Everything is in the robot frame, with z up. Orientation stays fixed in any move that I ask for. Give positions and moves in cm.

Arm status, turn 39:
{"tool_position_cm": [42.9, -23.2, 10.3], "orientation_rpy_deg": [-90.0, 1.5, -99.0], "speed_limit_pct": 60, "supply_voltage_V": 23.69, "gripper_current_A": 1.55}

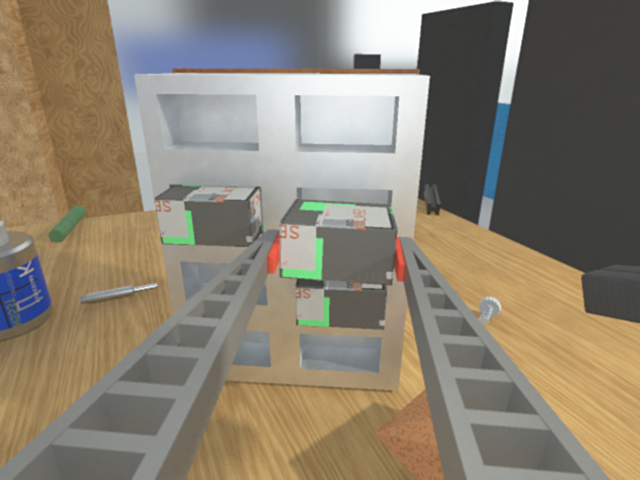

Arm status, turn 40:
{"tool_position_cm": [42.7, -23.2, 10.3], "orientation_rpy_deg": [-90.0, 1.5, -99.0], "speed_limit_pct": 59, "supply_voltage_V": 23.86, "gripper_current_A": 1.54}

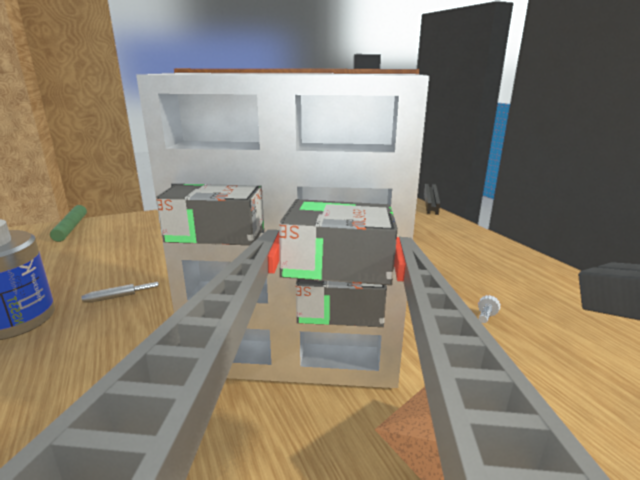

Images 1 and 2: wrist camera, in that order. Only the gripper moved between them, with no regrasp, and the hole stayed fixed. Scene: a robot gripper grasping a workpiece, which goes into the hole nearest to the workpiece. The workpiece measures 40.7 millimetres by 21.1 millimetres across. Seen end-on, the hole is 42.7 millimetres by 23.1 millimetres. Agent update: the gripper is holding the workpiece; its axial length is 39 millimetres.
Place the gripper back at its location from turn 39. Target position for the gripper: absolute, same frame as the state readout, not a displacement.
[42.9, -23.2, 10.3]
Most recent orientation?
[-90.0, 1.5, -99.0]
